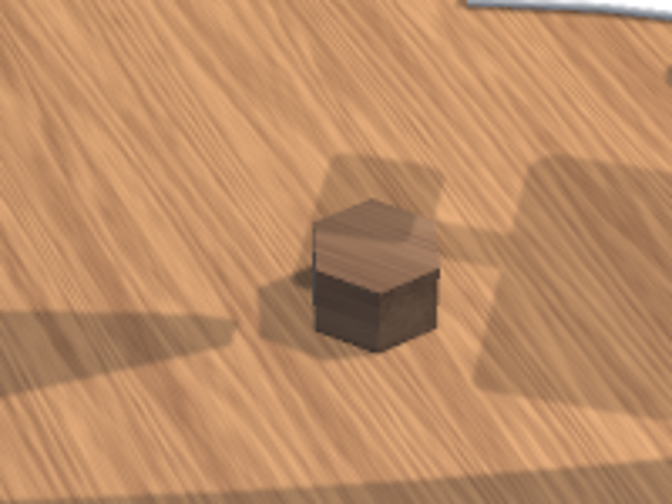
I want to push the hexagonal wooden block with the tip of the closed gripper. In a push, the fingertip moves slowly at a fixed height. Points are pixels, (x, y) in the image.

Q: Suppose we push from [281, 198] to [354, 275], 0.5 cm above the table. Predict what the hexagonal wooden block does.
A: It slides along with almost no turn.
